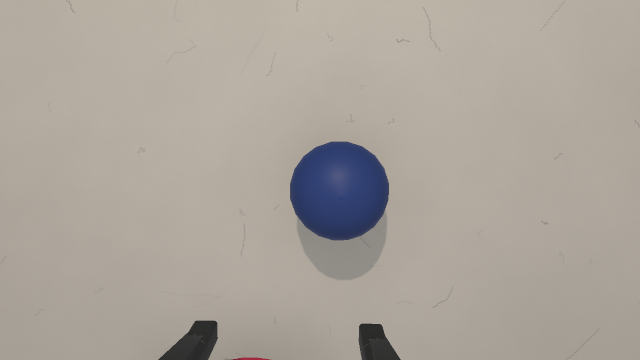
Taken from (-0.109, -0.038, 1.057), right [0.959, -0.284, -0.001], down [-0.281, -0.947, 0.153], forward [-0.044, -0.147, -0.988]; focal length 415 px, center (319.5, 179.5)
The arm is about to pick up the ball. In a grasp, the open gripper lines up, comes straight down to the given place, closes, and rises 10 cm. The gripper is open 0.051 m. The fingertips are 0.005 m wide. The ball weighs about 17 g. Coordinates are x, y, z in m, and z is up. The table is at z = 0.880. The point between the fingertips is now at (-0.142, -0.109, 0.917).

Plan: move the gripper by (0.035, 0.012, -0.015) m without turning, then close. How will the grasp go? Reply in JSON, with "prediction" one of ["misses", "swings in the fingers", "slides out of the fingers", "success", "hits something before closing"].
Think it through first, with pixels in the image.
Open fingertips: (301, 259) and (432, 262)
Their height above the table: 0.022 m
Way in: clear.
Between the pads: nothing. They close 0.006 m to the side of it.
Answer: {"prediction": "misses"}

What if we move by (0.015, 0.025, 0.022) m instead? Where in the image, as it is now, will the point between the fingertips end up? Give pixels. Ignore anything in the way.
(306, 282)
